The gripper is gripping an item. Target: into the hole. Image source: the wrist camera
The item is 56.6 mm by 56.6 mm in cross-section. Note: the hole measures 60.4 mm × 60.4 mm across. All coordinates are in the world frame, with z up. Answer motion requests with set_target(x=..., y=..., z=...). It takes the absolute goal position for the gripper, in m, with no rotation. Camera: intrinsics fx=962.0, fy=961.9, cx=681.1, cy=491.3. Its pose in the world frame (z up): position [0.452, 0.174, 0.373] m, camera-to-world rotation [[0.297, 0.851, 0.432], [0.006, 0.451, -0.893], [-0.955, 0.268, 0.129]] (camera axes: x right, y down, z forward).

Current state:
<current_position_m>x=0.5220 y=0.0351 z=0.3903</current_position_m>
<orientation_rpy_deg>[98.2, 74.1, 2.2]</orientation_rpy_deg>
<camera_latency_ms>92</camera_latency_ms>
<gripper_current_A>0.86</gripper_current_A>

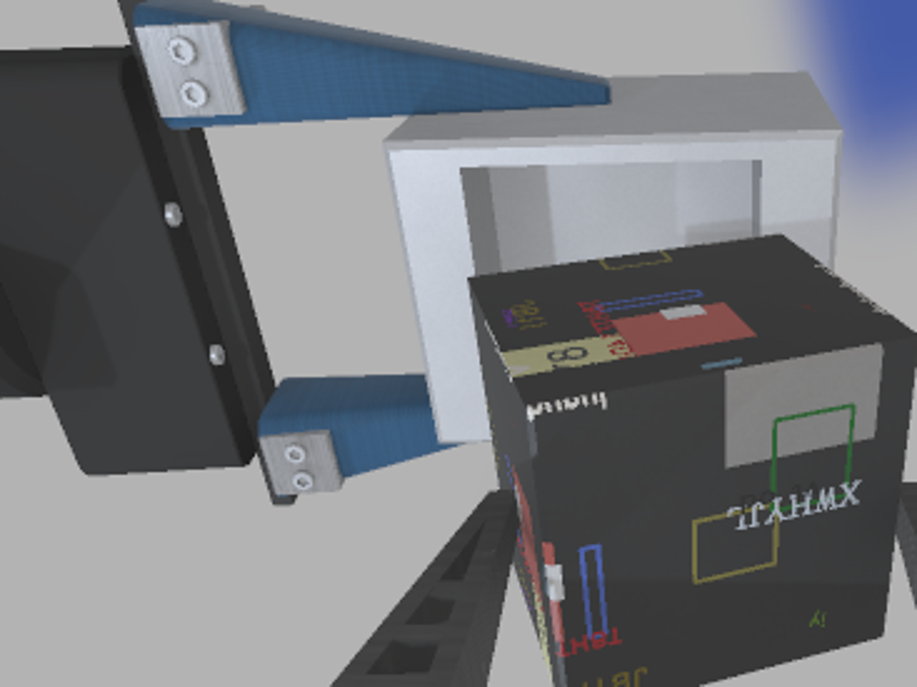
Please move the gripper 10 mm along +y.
set_target(x=0.5220, y=0.0451, z=0.3903)
